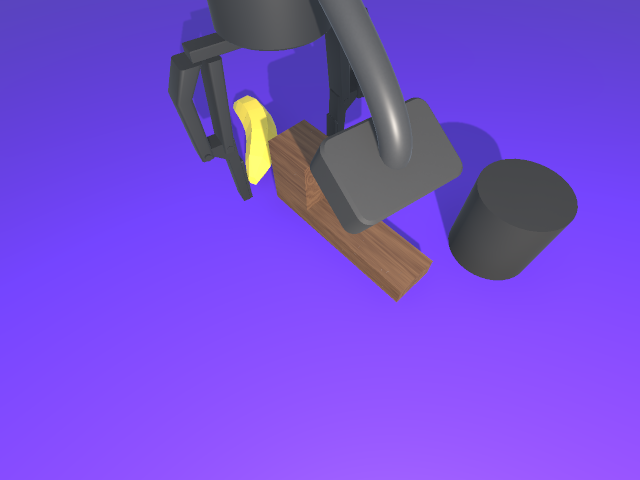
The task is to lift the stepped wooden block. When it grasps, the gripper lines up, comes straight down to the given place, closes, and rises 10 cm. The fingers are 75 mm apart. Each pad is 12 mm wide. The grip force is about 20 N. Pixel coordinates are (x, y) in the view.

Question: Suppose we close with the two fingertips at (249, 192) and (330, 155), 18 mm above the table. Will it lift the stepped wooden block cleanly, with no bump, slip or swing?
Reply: Yes.

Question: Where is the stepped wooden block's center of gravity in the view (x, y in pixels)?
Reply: (329, 200)
